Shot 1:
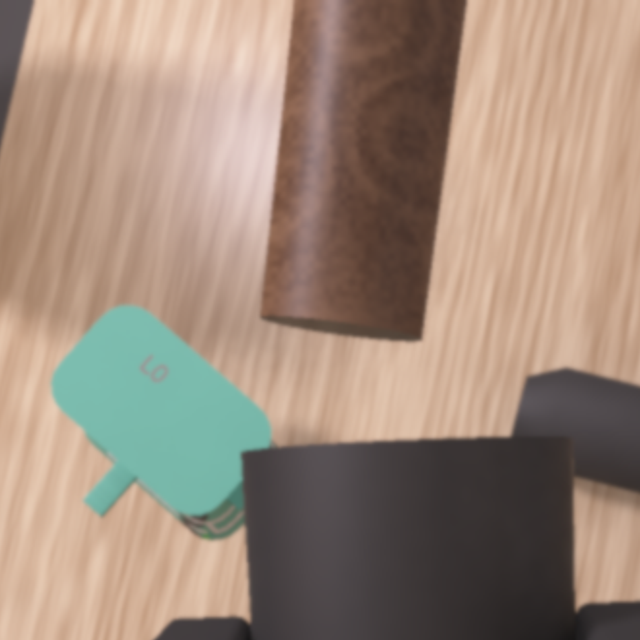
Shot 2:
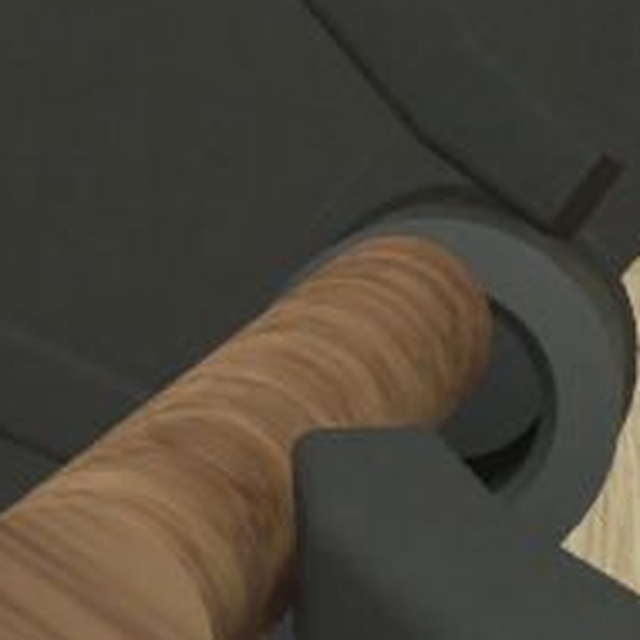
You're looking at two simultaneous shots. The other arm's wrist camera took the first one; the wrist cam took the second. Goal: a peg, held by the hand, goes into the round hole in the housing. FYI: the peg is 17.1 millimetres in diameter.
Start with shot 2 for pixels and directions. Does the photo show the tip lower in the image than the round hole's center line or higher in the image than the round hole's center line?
higher

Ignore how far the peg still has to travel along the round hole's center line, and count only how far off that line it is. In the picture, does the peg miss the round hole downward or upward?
It misses upward in the picture.

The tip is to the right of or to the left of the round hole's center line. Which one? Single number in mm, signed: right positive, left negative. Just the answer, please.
-2

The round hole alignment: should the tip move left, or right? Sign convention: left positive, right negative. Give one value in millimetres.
-2

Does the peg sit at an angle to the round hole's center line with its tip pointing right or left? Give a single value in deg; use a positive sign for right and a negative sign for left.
7.1

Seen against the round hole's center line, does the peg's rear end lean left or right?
left

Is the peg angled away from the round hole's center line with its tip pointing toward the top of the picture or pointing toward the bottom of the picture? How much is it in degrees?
up, 7.0°

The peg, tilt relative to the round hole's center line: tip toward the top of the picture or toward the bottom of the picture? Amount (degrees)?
up, 7.0°
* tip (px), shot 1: (341, 329)
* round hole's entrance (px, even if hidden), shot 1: (406, 446)
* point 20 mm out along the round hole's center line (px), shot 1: (399, 257)
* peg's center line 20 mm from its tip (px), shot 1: (365, 124)
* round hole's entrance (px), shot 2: (427, 410)
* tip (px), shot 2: (397, 329)
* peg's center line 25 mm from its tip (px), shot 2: (326, 399)
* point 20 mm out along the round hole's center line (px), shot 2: (406, 442)
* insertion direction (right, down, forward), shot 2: [0.24, -0.23, 0.94]
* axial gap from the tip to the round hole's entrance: 12 mm
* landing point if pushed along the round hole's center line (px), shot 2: (410, 316)
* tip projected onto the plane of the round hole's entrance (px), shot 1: (346, 446)

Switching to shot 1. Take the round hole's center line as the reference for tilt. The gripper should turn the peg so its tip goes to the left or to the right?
So the tip goes to the right.

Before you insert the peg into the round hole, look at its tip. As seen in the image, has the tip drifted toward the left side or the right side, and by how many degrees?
The left side, 9.8 degrees

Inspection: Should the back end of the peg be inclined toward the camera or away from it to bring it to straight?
The back end should be inclined 2.2° away from the camera.

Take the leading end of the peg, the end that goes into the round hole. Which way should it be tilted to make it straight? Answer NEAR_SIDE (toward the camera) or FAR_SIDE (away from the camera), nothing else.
NEAR_SIDE
